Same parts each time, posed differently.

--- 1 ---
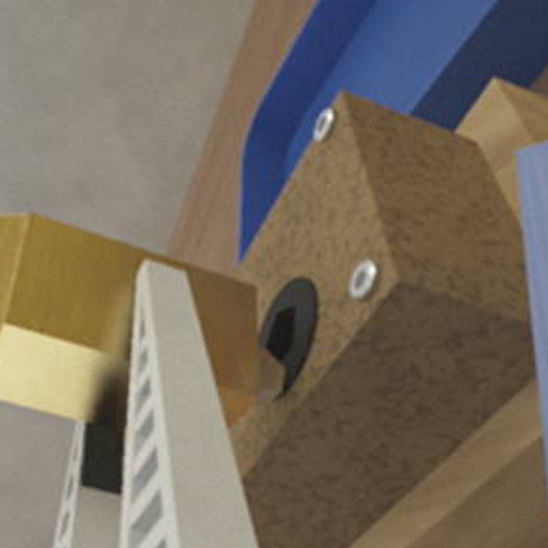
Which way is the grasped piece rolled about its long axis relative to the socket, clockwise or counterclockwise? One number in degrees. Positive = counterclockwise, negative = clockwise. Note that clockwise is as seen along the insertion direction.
-8
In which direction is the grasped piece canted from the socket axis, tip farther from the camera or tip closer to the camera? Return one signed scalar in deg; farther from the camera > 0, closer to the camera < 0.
+2
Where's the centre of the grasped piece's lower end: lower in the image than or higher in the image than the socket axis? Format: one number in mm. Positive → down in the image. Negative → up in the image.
+8.2
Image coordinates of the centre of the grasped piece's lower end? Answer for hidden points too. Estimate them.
(275, 383)
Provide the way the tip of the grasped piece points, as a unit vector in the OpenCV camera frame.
[0.93, 0.27, 0.26]

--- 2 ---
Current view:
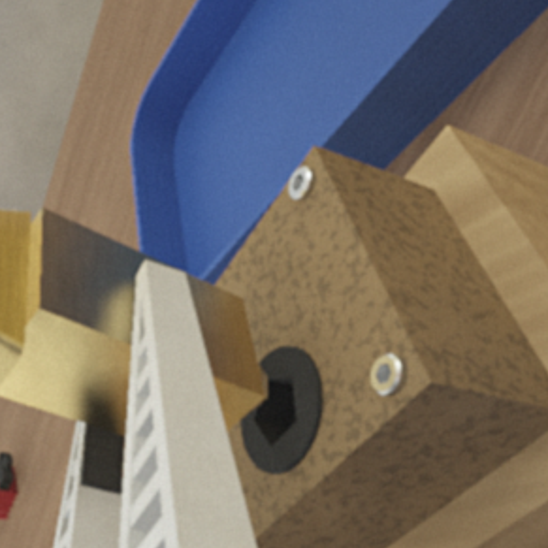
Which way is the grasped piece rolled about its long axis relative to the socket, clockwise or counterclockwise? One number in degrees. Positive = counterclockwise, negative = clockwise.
0
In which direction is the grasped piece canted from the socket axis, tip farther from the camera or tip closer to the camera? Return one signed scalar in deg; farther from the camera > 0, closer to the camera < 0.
+2
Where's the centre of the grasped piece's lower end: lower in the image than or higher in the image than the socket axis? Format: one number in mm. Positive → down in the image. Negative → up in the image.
-2.3
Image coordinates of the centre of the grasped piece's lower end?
(257, 392)
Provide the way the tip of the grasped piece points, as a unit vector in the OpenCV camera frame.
[0.84, 0.31, 0.44]

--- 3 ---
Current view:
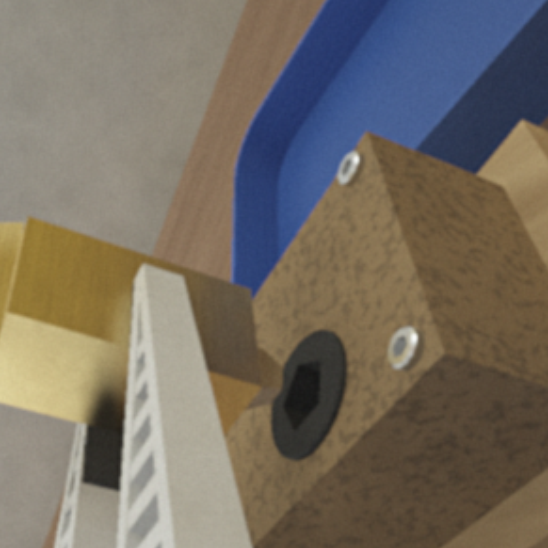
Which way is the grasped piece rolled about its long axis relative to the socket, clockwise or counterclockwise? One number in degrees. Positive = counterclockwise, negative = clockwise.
0
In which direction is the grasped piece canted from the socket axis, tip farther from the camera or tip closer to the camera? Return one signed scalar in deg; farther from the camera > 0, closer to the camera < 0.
0
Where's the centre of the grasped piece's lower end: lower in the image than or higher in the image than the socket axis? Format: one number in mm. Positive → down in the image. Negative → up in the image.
0.0
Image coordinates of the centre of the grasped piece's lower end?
(274, 384)
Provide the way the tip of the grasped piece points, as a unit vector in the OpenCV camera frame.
[0.93, 0.27, 0.26]

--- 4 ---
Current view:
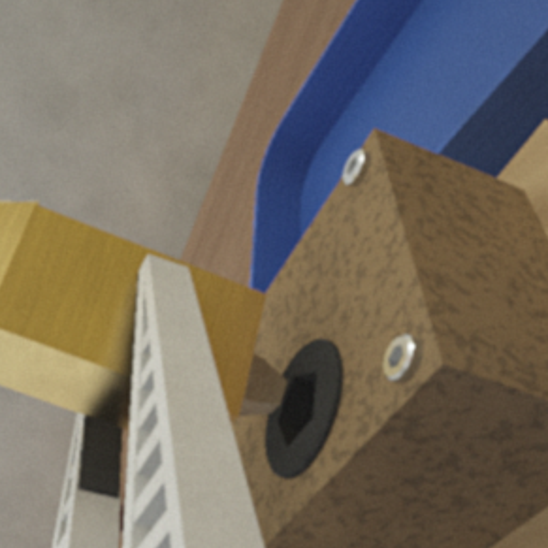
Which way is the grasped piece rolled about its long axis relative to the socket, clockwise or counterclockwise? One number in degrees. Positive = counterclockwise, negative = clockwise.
-18
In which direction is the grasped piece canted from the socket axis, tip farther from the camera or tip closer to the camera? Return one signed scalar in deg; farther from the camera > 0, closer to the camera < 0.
-5
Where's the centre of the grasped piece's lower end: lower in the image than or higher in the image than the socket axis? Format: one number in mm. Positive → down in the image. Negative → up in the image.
-1.0
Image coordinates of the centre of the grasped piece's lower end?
(277, 394)
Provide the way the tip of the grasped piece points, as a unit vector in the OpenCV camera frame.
[0.93, 0.34, 0.12]

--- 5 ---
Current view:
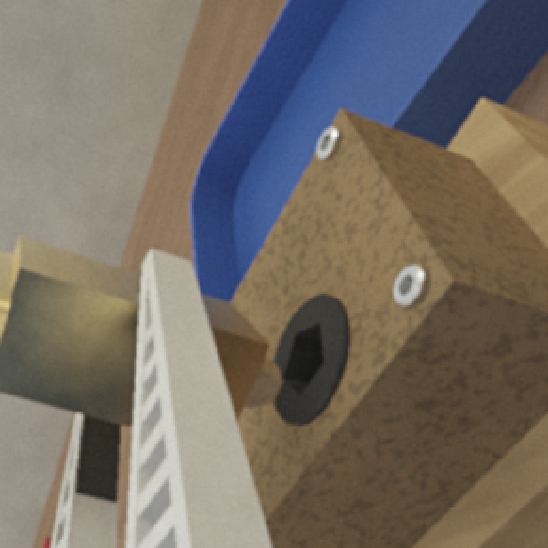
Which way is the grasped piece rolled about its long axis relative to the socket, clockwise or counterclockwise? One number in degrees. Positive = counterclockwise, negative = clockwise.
+20
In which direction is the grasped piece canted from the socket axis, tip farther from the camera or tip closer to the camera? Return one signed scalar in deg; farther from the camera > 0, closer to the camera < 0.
-2
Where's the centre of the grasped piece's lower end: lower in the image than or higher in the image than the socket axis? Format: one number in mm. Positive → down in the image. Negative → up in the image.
+6.2
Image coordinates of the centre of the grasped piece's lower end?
(272, 386)
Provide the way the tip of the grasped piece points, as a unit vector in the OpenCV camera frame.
[0.93, 0.27, 0.26]

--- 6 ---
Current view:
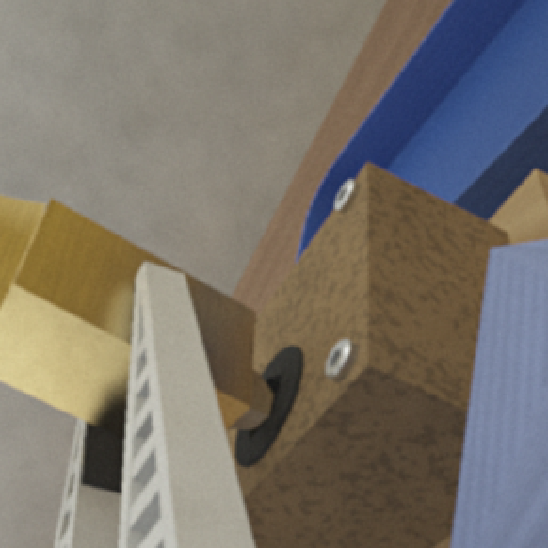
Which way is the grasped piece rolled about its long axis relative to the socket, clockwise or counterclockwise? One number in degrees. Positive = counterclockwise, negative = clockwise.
+1
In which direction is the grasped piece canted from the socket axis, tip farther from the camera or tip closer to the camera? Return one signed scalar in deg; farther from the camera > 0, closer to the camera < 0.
+8
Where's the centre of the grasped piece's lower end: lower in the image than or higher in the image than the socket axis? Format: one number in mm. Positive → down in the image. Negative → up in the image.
+1.1
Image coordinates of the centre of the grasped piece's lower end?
(262, 410)
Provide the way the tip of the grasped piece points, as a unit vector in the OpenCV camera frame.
[0.86, 0.44, 0.26]

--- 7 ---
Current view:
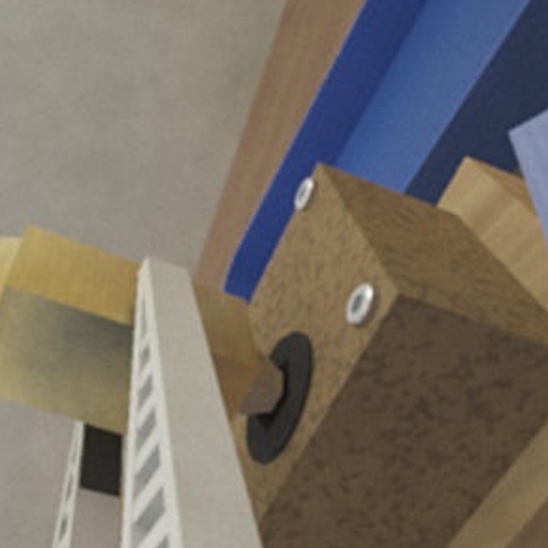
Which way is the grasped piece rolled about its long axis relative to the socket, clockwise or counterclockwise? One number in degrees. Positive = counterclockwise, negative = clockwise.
0
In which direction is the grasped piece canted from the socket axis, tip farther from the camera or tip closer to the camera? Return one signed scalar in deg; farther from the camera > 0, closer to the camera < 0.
0
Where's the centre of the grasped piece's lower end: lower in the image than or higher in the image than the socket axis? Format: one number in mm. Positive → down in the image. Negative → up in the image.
-0.7
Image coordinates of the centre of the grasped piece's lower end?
(274, 392)
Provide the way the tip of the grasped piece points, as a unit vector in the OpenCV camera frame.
[0.94, 0.30, 0.17]

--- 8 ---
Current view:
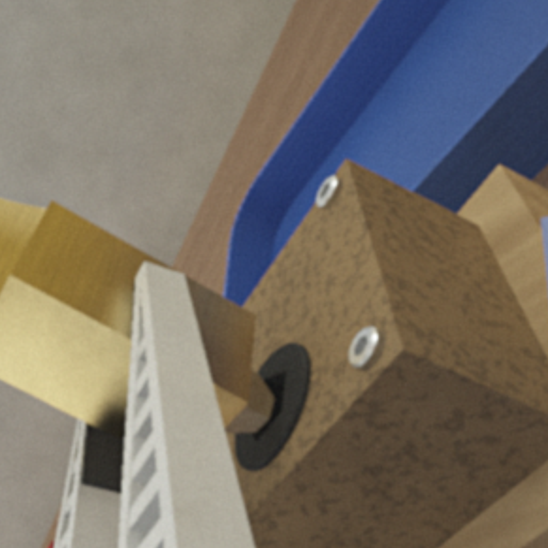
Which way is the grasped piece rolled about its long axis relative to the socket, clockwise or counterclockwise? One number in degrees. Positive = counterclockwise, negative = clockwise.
-2
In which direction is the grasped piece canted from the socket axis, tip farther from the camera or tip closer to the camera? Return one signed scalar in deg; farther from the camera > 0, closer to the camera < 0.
-2
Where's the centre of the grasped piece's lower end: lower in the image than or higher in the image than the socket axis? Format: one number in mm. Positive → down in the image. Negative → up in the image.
+1.8
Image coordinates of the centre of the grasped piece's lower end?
(262, 414)
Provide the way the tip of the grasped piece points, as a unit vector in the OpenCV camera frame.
[0.87, 0.46, 0.20]
